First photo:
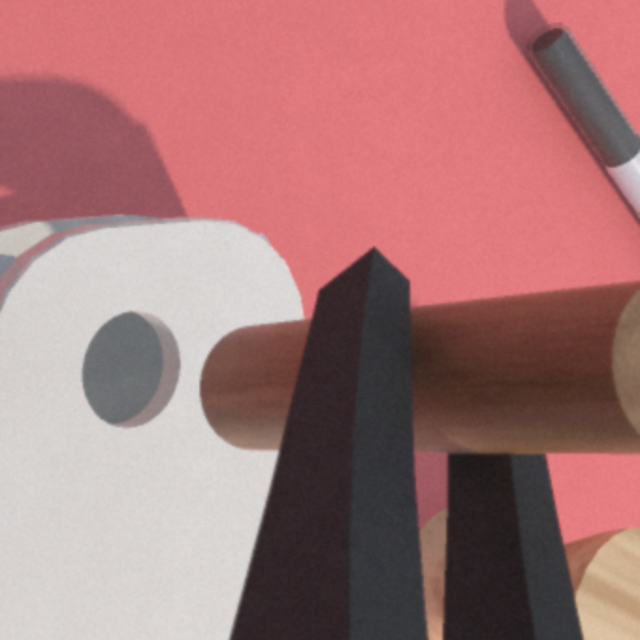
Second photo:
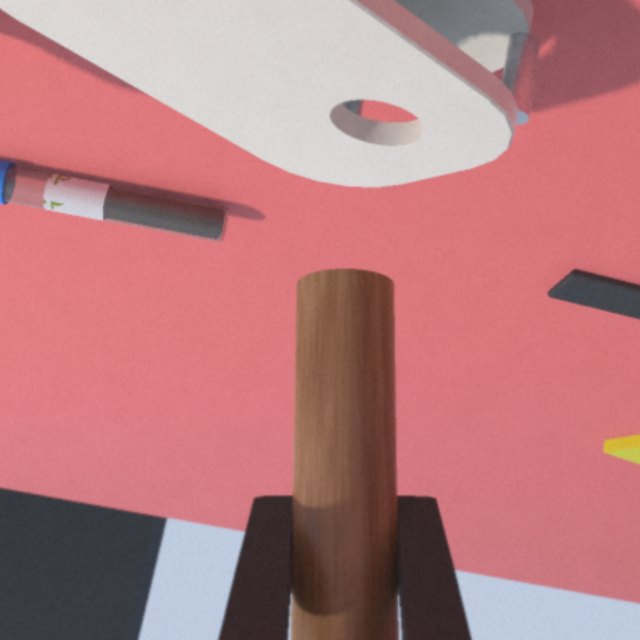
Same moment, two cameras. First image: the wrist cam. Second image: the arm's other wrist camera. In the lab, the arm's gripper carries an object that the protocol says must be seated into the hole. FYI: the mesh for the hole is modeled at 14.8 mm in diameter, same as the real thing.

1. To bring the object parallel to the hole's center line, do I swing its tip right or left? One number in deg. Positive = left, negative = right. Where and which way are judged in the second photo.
-10.6
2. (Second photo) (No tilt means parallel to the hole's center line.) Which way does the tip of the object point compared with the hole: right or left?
Left
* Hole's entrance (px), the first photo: (132, 369)
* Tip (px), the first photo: (254, 387)
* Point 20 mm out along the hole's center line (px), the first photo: (221, 383)
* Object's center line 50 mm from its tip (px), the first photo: (504, 374)
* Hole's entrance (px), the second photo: (376, 123)
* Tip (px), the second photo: (345, 285)
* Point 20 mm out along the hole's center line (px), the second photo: (353, 242)
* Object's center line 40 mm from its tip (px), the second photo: (345, 565)
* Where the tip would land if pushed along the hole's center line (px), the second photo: (377, 123)
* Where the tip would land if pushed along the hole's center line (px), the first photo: (132, 368)
